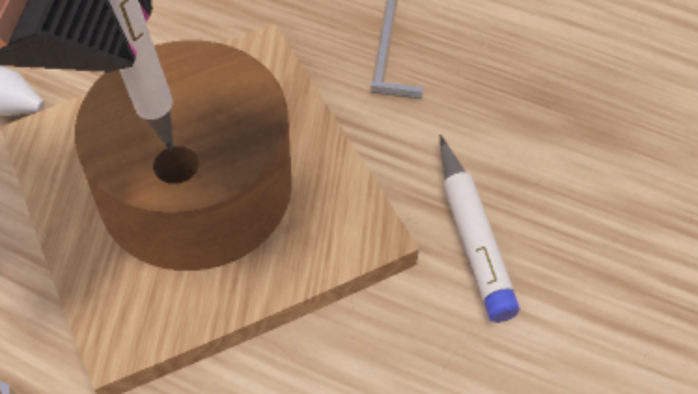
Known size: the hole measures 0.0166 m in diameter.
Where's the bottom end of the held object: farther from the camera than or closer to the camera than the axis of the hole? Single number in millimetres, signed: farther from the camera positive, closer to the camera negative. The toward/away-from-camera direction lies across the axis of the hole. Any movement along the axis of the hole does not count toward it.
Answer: 1.2
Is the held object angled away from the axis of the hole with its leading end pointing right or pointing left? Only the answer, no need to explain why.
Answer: Right
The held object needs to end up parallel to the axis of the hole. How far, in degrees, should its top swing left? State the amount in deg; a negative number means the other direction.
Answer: -5
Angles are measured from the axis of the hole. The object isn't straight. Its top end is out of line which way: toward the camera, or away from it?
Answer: away
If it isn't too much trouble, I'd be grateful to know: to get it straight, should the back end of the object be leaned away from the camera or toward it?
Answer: Toward
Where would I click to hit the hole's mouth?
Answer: [176, 164]
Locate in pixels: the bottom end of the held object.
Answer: [171, 149]
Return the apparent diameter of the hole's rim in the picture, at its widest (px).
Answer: 46 px
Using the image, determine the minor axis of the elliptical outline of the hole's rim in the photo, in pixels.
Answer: 37 px
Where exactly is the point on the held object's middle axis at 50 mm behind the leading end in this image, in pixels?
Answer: [134, 52]
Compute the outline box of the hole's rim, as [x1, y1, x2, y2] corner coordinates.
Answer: [153, 146, 198, 184]
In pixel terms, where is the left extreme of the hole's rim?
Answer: [153, 170]
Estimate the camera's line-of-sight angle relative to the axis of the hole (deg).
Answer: 36 degrees
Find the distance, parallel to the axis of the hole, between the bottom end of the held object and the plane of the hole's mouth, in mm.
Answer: 8.2 mm
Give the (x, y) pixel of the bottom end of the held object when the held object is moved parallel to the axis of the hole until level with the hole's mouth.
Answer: [174, 162]
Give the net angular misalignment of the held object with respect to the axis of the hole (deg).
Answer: 6 degrees
